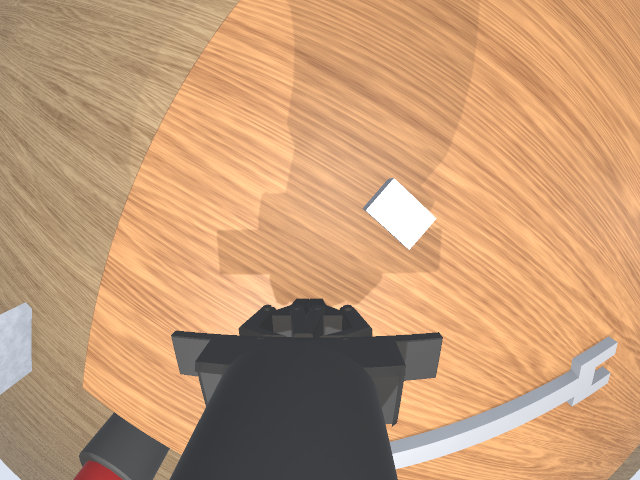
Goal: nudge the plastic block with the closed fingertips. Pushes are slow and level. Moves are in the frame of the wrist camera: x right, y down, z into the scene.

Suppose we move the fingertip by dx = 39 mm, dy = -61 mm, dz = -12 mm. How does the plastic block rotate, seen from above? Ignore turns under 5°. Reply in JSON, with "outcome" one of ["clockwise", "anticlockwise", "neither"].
{"outcome": "clockwise"}

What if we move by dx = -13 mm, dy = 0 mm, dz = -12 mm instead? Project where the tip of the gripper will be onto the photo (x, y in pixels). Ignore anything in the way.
(284, 318)

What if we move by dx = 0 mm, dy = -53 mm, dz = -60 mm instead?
(303, 208)
